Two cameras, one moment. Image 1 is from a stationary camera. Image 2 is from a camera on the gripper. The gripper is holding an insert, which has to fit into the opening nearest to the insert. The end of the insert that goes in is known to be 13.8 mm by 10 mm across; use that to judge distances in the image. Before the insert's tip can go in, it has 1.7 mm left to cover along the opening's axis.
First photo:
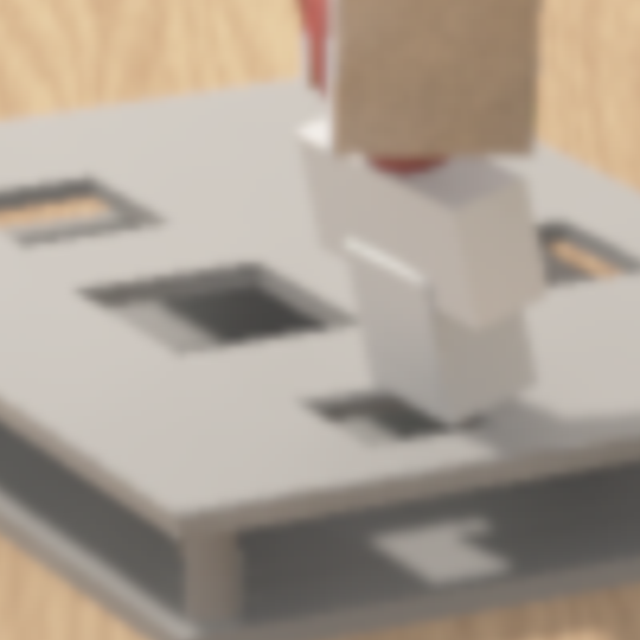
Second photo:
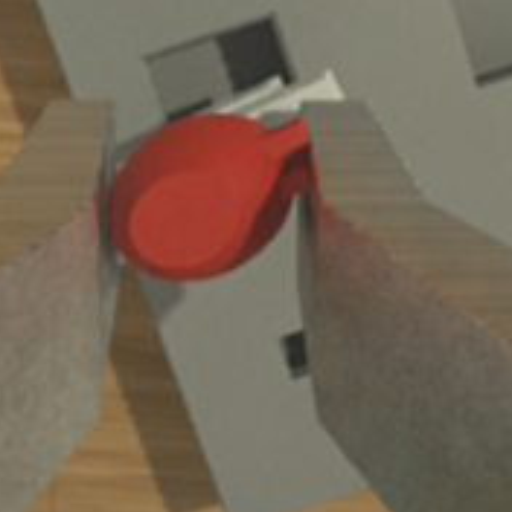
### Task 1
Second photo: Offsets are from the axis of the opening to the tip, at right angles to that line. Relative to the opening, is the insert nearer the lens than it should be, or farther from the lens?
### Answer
Farther

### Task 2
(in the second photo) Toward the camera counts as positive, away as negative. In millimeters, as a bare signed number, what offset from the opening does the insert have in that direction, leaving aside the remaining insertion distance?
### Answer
-6.2

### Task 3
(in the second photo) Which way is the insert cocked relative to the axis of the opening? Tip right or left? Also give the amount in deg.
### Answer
8° right

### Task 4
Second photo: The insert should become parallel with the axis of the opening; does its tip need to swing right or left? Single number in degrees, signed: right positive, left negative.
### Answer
-8

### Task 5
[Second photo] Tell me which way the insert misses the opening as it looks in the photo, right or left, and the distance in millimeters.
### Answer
Right, 1.3 millimeters

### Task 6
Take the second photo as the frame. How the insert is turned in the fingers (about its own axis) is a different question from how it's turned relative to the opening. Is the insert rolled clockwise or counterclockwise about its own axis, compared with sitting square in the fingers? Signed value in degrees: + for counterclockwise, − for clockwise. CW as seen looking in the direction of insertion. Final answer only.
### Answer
26

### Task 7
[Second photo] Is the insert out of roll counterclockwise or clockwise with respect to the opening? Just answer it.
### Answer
counterclockwise

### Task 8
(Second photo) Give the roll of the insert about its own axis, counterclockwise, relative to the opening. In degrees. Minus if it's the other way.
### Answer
8

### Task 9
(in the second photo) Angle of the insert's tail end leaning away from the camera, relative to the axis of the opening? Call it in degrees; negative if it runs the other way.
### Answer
-11

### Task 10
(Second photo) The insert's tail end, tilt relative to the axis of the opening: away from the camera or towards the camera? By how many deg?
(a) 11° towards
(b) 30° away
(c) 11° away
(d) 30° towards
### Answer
a
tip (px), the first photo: [454, 385]
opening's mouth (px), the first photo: [396, 413]
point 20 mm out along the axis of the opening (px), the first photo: [389, 208]
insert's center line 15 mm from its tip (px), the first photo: [427, 244]
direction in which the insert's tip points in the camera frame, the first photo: [0.16, 0.90, 0.40]
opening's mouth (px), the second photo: [223, 86]
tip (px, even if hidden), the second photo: [244, 137]
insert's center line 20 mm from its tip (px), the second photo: [223, 166]
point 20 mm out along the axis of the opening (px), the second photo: [231, 137]
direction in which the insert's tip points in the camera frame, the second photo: [0.14, 0.01, 0.99]
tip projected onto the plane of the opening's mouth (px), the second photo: [243, 133]
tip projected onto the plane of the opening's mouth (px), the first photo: [455, 401]
